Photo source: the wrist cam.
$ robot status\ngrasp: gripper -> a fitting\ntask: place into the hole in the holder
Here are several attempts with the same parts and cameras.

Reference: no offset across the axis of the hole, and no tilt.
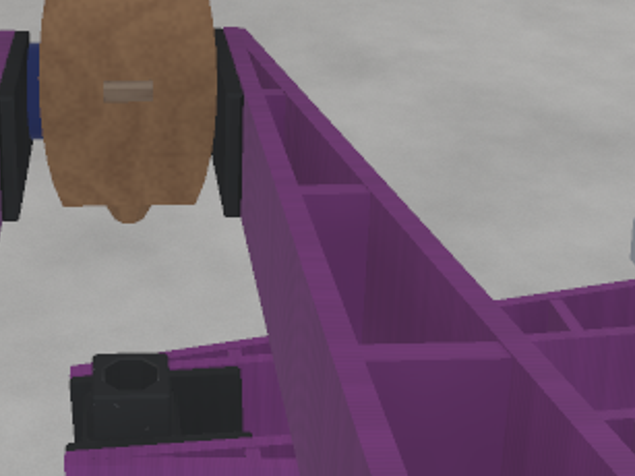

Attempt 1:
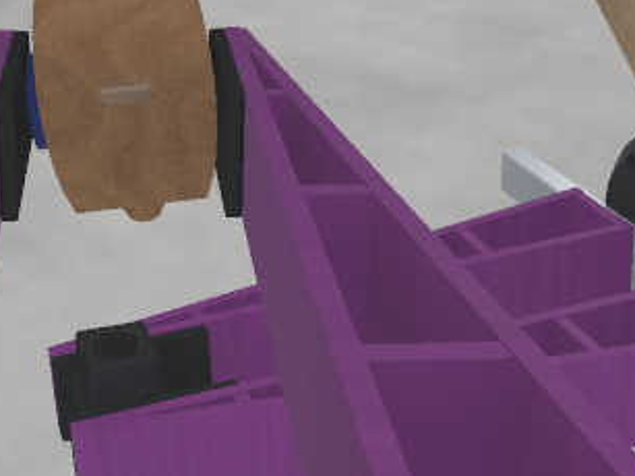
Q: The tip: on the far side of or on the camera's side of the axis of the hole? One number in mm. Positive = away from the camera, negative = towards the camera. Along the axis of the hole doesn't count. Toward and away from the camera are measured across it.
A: -11.5
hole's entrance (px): (116, 343)

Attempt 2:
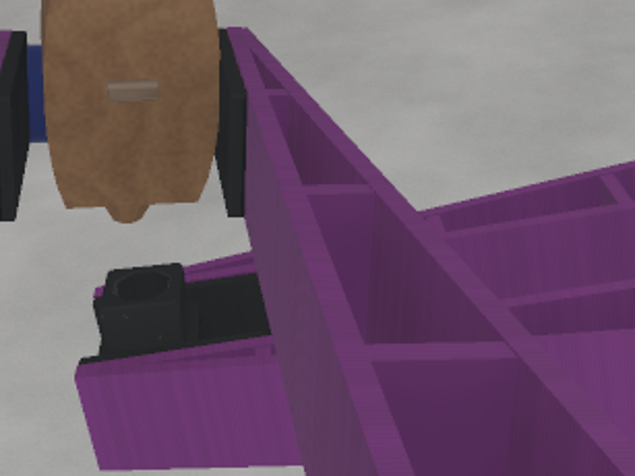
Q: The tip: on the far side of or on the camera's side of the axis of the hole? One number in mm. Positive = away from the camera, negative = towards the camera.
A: -1.4
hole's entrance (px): (141, 284)

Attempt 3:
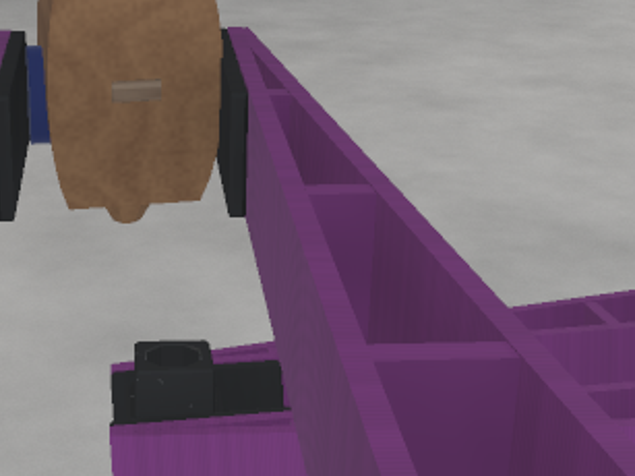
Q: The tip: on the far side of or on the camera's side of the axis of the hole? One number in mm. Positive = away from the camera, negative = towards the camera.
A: -5.7
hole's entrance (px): (173, 354)

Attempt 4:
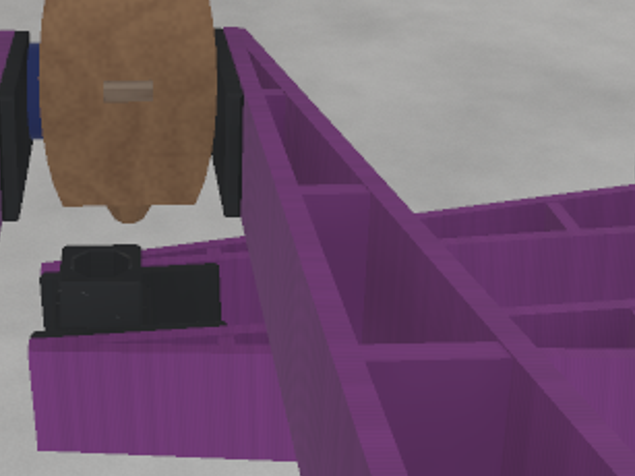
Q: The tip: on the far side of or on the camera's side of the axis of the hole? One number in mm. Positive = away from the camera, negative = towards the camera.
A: +1.9
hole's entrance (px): (101, 262)

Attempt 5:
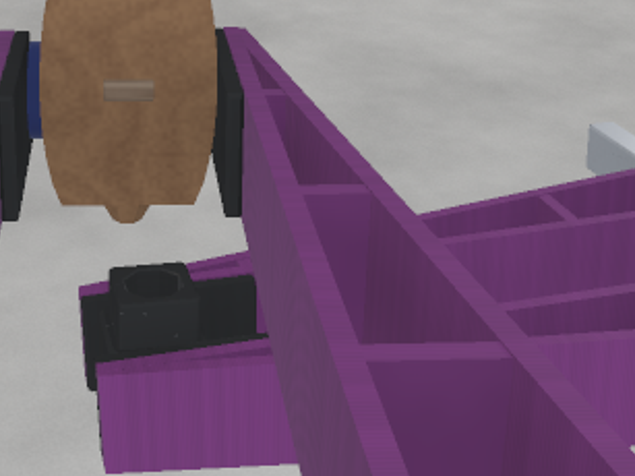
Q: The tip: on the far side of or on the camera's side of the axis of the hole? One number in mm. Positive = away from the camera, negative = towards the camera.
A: +1.0
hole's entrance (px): (153, 282)

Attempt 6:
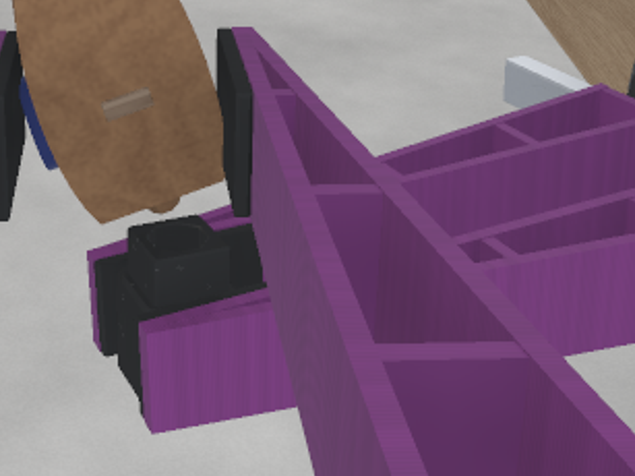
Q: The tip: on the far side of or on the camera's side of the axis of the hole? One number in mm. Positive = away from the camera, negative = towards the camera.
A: +4.0
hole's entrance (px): (177, 236)

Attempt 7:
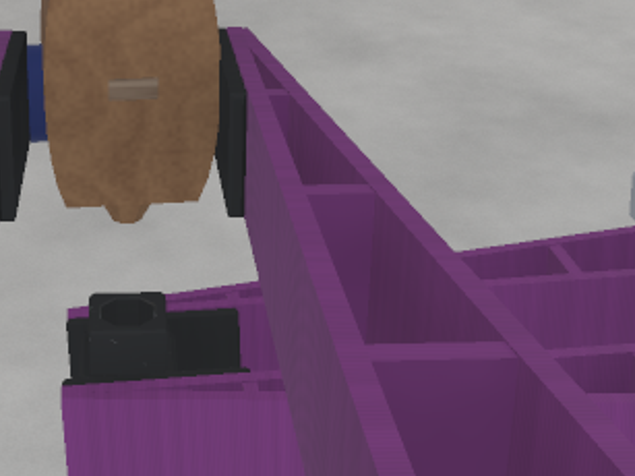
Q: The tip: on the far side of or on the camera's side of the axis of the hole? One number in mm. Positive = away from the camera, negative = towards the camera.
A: -2.7
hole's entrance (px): (127, 310)
